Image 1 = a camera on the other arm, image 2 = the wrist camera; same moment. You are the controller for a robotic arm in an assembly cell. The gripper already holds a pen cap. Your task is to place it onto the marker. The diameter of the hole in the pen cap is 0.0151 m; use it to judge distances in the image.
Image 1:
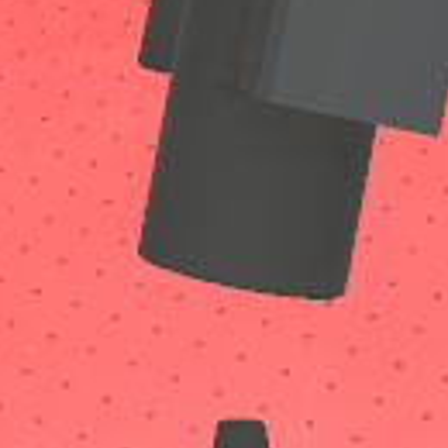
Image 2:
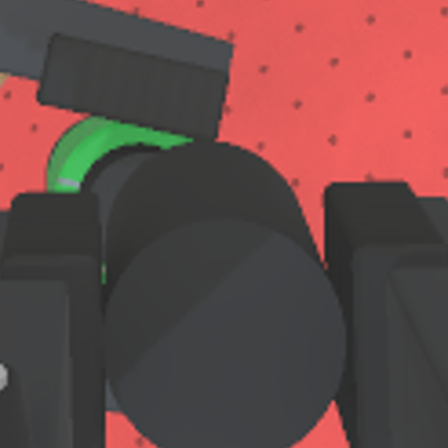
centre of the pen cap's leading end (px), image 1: (240, 274)
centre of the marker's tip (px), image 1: (241, 423)
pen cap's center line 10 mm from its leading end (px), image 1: (262, 158)
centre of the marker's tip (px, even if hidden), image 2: (152, 221)
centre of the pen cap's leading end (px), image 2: (206, 241)
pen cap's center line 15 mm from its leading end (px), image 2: (214, 290)
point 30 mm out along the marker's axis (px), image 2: (176, 245)
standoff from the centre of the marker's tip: 12 mm
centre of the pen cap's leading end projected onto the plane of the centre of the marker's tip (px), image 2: (194, 232)
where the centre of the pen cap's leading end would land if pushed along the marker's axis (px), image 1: (240, 412)
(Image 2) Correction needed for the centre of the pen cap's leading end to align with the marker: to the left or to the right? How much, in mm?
4 mm left
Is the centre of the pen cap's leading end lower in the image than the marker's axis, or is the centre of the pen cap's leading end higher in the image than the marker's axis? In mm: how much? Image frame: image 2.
1 mm lower
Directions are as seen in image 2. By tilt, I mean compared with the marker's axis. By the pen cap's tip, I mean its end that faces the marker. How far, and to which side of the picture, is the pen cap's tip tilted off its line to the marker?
3° to the right
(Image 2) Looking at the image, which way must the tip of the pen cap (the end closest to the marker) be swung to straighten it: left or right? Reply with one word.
left
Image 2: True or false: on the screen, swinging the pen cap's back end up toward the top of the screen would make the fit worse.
False
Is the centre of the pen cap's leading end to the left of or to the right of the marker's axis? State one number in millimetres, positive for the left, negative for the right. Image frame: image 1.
0
